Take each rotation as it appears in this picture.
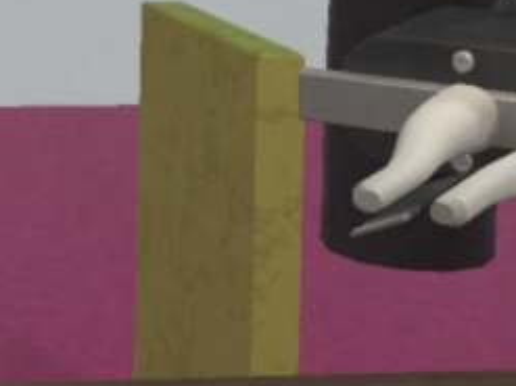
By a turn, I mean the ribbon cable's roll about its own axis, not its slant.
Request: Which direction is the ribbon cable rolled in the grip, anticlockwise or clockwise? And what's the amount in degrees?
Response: anticlockwise, 25°
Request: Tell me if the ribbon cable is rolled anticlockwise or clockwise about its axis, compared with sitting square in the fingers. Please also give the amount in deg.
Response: anticlockwise, 25°
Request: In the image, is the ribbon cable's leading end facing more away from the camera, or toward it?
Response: toward
